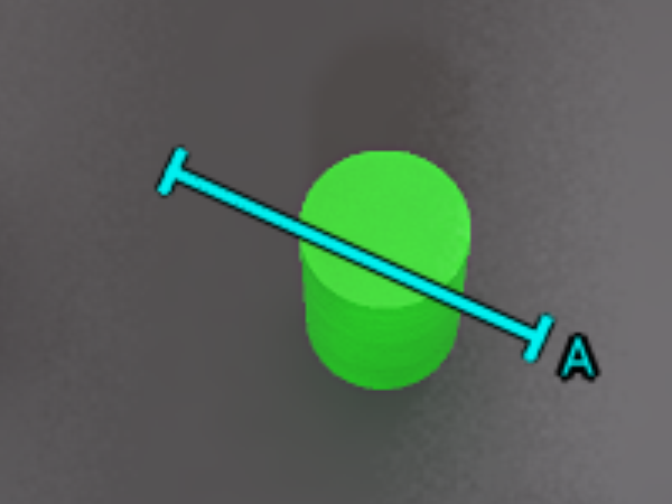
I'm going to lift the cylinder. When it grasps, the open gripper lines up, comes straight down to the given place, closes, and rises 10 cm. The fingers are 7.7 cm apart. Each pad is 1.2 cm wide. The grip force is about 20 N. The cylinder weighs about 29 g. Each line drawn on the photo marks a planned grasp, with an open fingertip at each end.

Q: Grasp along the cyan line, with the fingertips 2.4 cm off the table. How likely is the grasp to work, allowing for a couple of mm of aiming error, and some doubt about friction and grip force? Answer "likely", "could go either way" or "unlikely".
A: likely
